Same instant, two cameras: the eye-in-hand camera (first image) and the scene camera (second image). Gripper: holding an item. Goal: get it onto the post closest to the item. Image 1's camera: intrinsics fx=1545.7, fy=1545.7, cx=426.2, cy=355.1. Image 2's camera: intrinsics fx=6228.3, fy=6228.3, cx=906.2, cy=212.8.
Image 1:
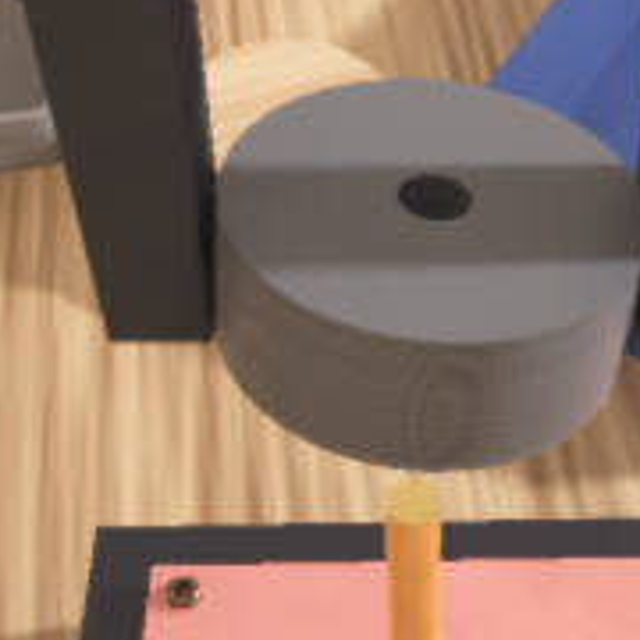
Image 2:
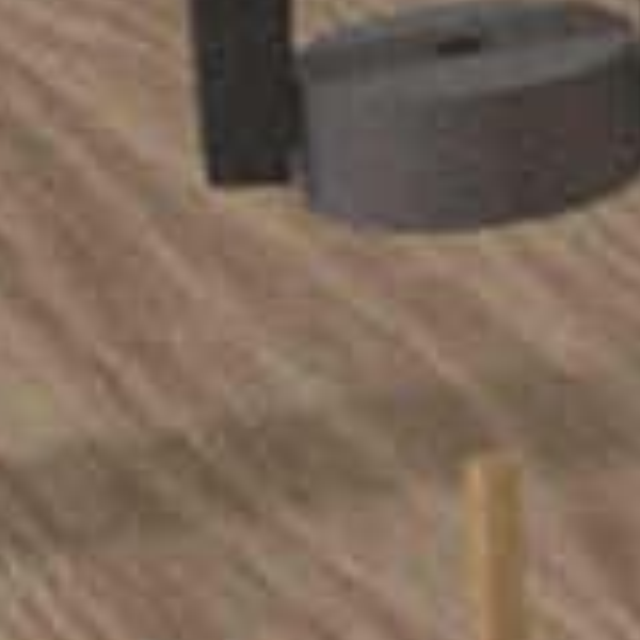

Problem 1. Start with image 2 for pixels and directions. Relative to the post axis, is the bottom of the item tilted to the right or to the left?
right

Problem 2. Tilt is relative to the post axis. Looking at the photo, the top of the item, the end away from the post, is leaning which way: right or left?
left

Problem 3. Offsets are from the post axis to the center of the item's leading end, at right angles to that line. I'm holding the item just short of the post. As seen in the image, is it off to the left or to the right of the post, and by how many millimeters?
To the left, 1.0 mm

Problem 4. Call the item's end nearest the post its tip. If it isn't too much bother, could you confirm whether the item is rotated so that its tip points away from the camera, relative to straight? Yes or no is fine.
Yes

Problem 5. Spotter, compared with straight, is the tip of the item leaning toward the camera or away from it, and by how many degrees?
Away from the camera, 6.7°

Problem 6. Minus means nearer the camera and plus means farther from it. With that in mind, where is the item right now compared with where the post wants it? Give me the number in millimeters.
+2.0 mm

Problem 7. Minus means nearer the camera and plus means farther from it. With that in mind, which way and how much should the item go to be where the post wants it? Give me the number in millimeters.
-2.0 mm
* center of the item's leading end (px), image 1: (419, 326)
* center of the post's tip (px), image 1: (412, 501)
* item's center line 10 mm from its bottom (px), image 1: (429, 243)
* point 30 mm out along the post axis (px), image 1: (410, 316)
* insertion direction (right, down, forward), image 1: [0.00, 0.66, 0.75]
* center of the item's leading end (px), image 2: (477, 180)
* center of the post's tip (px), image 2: (494, 460)
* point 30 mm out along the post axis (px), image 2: (487, 190)
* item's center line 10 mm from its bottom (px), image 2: (467, 92)
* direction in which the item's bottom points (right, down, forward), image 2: [0.09, 0.95, 0.30]
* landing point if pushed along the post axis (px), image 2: (485, 456)
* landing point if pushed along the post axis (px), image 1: (420, 517)

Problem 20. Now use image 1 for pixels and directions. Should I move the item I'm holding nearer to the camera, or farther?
I should move it farther.
